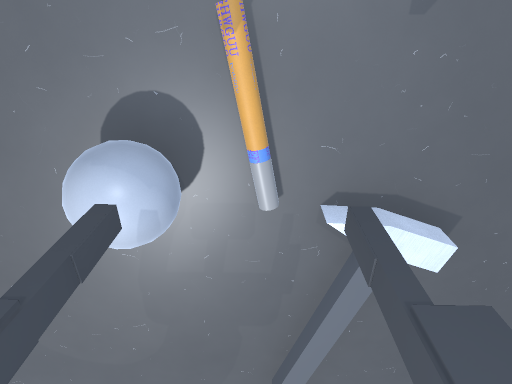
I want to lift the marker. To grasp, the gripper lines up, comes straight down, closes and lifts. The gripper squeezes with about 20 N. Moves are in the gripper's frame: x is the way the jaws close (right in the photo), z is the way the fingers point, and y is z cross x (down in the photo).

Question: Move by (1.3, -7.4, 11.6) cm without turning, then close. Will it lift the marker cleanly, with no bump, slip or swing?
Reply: Yes
